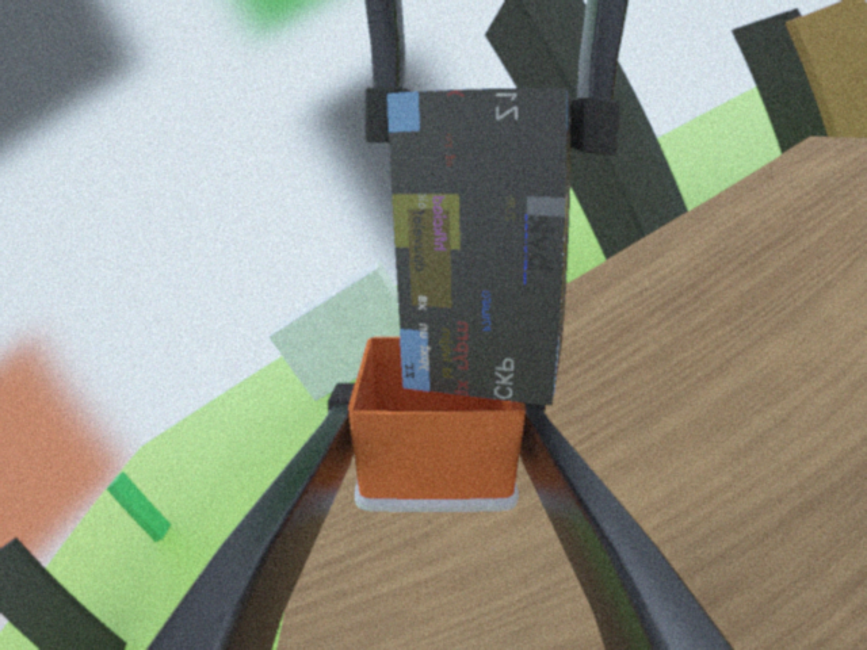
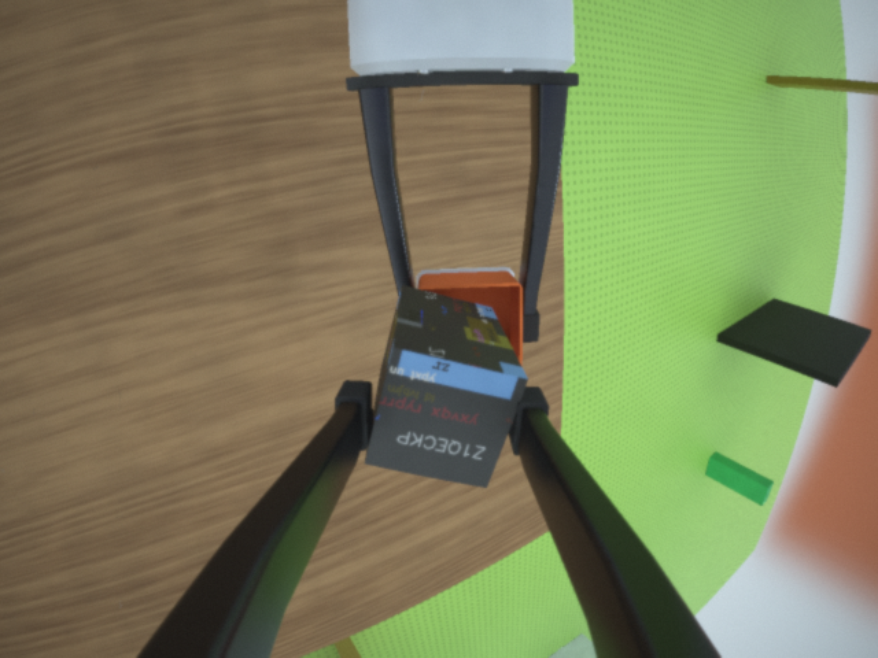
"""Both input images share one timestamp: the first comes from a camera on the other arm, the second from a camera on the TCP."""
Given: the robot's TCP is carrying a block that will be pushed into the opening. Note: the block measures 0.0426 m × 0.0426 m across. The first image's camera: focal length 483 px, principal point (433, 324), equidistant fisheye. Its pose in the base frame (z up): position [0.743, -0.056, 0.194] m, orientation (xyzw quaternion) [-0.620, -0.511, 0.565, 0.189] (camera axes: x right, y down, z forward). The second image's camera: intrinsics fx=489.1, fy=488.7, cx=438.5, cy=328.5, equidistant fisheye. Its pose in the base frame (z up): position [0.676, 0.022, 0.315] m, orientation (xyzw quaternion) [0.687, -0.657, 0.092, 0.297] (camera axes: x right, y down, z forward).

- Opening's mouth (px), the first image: (436, 369)
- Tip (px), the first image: (490, 363)
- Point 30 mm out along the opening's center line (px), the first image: (437, 279)
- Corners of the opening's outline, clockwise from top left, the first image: (371, 337), (500, 337), (521, 410), (352, 410)
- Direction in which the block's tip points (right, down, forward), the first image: [0.03, 0.93, 0.38]
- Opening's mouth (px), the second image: (471, 335)
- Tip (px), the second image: (435, 338)
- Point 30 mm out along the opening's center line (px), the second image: (476, 357)
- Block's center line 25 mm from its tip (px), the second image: (437, 358)
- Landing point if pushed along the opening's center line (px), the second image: (435, 337)
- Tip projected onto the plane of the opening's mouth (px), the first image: (490, 369)
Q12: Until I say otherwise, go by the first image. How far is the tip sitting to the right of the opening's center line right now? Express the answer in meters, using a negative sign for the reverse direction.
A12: 0.017
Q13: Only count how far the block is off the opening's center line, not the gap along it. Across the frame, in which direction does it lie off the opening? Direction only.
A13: right
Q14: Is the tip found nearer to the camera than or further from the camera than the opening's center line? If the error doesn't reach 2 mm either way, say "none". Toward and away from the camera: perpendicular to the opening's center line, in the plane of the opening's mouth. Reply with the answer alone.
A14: none
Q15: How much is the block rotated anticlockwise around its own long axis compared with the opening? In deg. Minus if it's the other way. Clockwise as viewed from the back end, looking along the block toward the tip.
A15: -17
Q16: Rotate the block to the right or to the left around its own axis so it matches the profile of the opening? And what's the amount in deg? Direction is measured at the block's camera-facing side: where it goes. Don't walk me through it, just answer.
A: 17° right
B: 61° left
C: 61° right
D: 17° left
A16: A
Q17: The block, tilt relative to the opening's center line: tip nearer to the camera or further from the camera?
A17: Nearer
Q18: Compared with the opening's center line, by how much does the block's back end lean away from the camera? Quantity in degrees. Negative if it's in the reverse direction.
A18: 2
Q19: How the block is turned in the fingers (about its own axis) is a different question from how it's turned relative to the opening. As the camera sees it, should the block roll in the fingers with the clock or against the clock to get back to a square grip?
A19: against the clock
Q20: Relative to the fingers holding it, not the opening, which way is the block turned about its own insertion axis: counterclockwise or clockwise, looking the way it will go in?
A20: Clockwise
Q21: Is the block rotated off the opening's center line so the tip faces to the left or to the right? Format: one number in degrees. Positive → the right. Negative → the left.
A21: 2
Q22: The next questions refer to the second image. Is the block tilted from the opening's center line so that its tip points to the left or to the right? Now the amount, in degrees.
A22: 2° left
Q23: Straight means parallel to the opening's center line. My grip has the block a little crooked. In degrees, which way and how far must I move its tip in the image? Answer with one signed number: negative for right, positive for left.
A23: -2°
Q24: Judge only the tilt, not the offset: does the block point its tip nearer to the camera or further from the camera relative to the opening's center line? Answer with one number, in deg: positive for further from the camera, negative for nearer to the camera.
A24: -2
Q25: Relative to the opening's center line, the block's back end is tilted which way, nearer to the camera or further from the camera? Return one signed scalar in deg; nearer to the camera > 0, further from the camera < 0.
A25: -2
